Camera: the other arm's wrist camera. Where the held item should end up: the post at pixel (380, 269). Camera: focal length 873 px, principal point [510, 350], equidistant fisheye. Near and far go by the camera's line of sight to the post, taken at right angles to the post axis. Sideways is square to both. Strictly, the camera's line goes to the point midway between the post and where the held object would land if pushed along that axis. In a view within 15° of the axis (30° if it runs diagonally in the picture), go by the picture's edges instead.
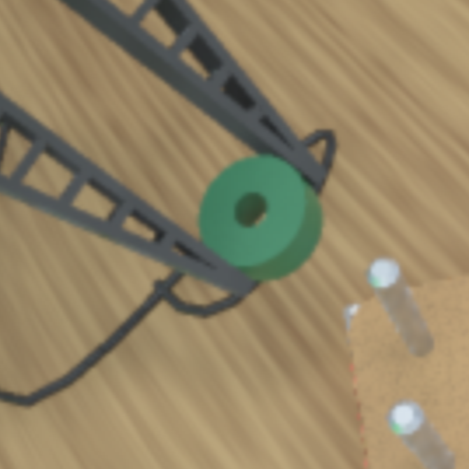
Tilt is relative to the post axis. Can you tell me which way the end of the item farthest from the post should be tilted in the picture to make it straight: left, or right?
Right
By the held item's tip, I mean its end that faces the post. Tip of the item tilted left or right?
Right
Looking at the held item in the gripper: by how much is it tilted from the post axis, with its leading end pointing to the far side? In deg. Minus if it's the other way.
5
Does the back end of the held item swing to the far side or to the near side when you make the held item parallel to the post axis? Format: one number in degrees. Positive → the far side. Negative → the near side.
5
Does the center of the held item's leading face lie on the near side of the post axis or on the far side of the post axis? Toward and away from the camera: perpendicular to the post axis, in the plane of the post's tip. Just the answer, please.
far side
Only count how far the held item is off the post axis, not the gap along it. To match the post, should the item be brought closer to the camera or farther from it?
Closer
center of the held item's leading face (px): [271, 227]
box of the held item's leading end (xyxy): [221, 176, 323, 281]
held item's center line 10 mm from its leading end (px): [256, 214]
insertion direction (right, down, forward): [0.08, 0.32, 0.94]
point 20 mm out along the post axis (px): [361, 233]
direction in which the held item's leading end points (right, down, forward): [0.12, 0.19, 0.97]
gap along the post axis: 2 mm
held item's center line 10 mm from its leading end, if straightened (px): [258, 209]
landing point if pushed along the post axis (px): [274, 231]
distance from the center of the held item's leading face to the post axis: 32 mm
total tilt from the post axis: 8°
